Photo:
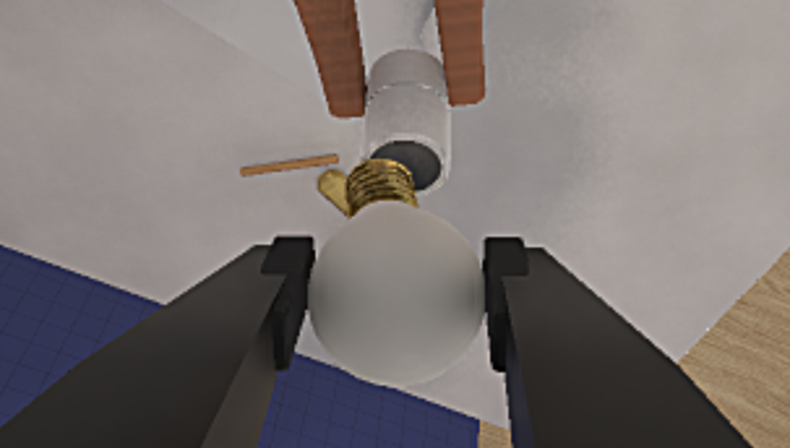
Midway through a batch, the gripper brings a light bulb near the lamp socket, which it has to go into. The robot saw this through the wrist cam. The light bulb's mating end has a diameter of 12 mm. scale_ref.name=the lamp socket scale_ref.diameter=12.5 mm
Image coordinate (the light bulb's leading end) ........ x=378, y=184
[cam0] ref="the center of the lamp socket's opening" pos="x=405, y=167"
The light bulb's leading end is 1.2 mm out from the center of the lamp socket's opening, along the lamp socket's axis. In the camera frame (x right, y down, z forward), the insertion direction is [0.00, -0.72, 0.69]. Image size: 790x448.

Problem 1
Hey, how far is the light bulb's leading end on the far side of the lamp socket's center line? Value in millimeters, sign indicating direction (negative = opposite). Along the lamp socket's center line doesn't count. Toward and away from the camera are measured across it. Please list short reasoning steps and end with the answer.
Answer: Leading end at x=378, y=184, lamp socket at x=405, y=167
Gap along the axis ≈ 1.2 mm
Pushed straight in, it lands at x=379, y=179
Its miss has a component of 13.1 px away from the camera
Scale that way ≈ 4.18 px/mm
Offset = 13.1 / 4.18 = 3.1 mm
=> 3.1
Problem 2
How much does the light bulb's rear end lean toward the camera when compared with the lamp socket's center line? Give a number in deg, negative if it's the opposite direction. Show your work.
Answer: If it were straight, the light bulb would be seen about 45° from end-on
It's seen about 38° from end-on
Its rear end leans 45 - 38 = 7° toward the camera, so its leading end points away from the camera
=> 7
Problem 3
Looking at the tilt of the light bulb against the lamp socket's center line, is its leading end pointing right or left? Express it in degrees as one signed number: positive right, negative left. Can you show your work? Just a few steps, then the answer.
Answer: Leading end at x=378, y=184
30 mm back along its center line: x=399, y=308
If it were straight, that would be at x=368, y=325
The difference has a component of 30.0 px right
At about 6.79 px/mm, that's 30.0 / 6.79 = 4.4 mm
Its rear end leans asin(4.4 / 30) = 8° that way, so its leading end points left
=> -8
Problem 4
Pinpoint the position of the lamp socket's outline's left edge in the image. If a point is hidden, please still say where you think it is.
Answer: x=368, y=165
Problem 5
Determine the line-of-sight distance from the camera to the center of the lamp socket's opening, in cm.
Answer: 15.6 cm
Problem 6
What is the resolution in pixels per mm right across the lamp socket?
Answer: 5.9
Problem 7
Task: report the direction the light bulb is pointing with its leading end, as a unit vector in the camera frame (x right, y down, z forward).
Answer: [-0.16, -0.63, 0.76]
